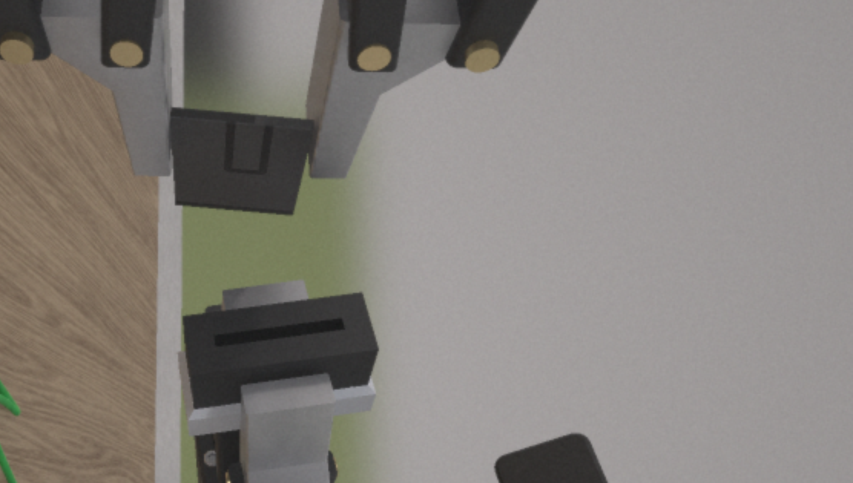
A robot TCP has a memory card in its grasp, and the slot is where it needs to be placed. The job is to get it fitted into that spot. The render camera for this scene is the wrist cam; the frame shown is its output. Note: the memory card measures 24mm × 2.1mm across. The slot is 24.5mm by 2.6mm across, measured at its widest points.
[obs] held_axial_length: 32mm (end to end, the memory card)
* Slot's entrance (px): (279, 332)
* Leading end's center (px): (234, 206)
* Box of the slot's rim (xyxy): [213, 317, 345, 347]
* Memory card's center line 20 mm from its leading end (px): (238, 155)
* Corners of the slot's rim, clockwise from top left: (213, 335), (342, 317), (345, 329), (215, 347)
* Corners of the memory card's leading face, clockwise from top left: (176, 196), (293, 206), (292, 216), (175, 205)
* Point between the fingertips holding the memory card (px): (239, 138)
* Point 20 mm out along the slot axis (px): (286, 268)
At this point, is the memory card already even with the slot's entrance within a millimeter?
Yes
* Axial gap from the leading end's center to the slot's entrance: 0.9 mm
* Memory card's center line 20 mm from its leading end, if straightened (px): (235, 133)
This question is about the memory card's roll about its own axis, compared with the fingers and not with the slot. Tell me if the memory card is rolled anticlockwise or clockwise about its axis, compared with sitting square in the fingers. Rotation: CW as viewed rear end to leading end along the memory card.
Clockwise
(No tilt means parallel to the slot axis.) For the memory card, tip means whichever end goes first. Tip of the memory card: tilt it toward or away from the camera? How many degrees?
Toward, 14°
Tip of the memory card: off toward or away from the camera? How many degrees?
Away, 14°
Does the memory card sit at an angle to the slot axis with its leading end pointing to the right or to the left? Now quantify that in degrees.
3 degrees left
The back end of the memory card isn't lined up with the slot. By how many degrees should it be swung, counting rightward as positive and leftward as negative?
-3°
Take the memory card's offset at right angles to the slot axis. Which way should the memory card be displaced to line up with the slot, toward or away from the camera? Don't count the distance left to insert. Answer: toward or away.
toward
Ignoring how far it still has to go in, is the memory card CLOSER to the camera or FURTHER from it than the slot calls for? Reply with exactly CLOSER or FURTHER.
FURTHER
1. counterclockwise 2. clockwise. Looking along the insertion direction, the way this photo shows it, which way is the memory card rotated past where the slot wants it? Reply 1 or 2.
2
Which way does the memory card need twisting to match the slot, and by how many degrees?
Counterclockwise, 14°
